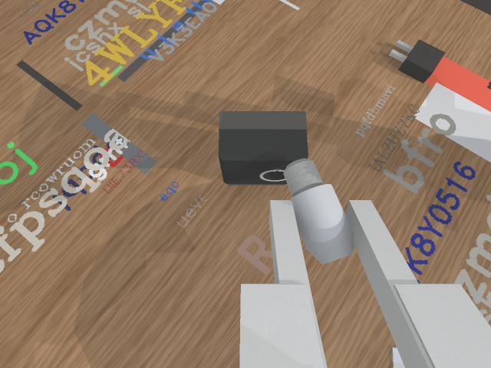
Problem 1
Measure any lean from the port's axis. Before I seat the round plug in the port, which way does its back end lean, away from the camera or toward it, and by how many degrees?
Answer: Away from the camera, by 4 degrees.
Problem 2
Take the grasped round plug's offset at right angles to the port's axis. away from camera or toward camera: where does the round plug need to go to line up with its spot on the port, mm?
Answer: away from camera, 32 mm
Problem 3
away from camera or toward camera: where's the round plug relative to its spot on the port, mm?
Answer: toward camera, 32 mm
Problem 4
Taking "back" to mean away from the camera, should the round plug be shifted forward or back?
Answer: back
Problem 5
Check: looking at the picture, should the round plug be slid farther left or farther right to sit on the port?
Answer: Farther left
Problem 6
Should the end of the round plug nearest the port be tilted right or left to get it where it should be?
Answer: right
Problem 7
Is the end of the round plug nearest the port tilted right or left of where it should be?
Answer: left
